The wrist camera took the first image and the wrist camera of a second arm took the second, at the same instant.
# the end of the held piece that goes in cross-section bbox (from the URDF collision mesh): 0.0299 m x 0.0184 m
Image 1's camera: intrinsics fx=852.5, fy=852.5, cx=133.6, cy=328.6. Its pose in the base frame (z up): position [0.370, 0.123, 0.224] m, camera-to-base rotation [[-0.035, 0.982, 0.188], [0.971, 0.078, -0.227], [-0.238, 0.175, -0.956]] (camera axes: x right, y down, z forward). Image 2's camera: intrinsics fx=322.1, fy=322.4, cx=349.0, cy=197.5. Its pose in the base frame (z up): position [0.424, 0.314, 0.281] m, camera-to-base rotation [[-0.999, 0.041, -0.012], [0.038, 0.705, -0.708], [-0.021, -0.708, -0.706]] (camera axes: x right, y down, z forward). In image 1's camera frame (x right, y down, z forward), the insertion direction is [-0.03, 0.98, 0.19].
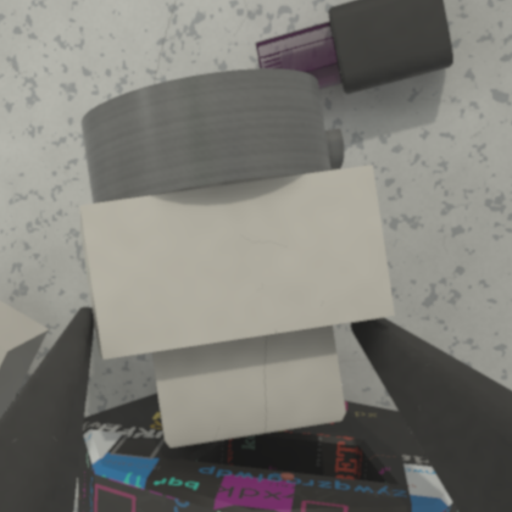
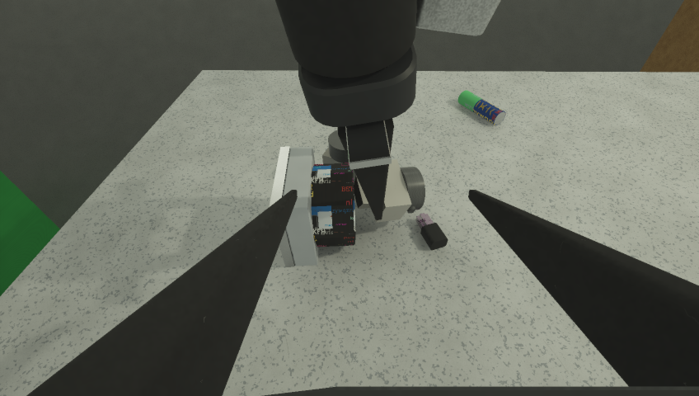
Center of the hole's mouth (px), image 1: (292, 450)
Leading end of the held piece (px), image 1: (246, 428)
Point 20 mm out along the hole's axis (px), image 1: (300, 337)
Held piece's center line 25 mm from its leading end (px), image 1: (224, 285)
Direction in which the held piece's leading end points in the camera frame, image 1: [0.15, 0.99, 0.00]
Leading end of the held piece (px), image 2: (357, 193)
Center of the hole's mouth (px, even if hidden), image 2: (353, 201)
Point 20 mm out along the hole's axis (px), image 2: (376, 200)
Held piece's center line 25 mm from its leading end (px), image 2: (383, 191)
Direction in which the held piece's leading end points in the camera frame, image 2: [-0.96, 0.10, -0.26]
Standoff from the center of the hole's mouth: 3.6 mm
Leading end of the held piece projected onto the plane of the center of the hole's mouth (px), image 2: (353, 194)
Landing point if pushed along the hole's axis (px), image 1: (245, 447)

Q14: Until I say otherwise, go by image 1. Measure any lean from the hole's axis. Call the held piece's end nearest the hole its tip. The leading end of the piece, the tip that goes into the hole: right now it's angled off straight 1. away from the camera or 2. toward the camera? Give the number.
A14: 2

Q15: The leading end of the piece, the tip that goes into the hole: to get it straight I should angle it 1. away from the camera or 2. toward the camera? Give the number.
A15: 1

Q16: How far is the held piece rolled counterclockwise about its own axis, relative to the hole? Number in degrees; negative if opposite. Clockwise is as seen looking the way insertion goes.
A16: 18

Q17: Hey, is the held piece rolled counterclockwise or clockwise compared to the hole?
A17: Counterclockwise

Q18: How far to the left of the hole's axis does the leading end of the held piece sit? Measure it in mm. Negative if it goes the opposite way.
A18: 8.1

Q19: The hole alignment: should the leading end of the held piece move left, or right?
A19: Right

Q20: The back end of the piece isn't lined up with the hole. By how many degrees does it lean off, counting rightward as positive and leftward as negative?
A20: -12°

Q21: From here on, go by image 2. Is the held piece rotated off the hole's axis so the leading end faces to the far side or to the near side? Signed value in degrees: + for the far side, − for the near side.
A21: -15

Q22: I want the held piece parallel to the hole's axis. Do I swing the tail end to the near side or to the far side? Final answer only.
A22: Near side
